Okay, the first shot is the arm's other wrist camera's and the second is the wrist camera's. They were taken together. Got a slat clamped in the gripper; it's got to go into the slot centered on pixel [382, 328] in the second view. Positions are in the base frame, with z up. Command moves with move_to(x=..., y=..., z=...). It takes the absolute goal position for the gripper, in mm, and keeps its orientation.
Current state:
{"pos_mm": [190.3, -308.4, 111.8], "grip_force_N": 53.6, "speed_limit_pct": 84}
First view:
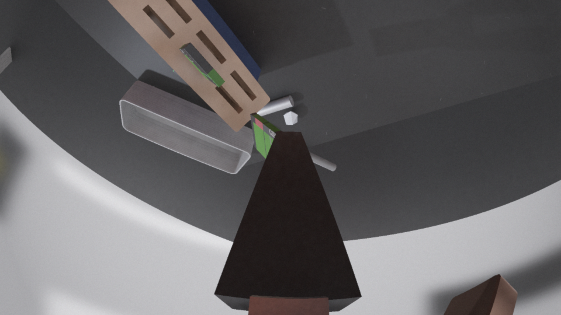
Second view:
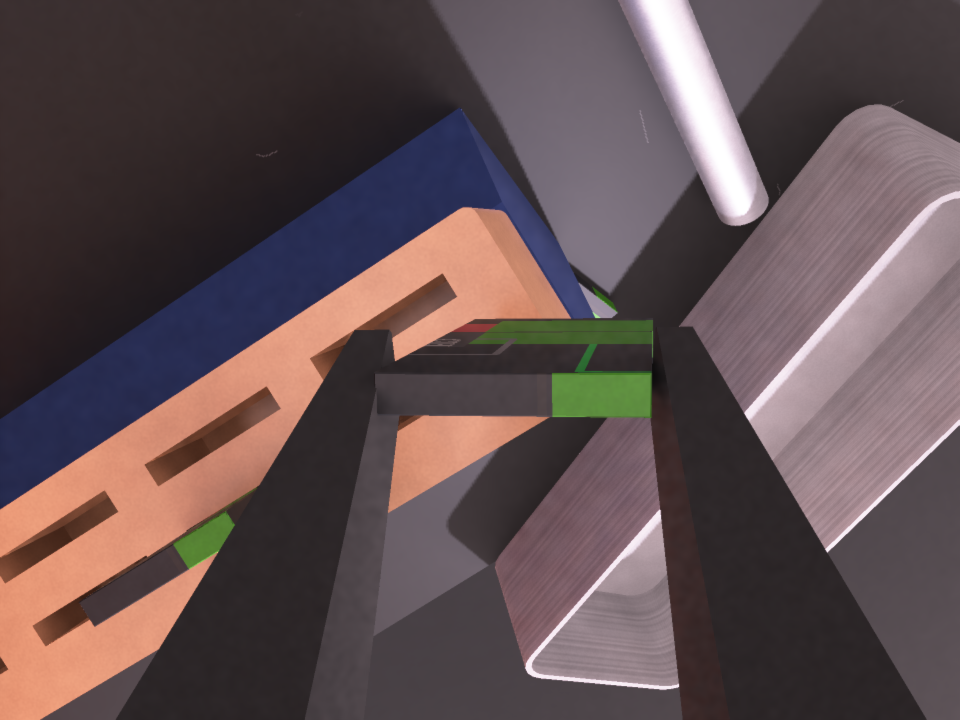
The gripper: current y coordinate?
-308.4
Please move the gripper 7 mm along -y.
move_to(x=190.3, y=-315.4, z=111.8)
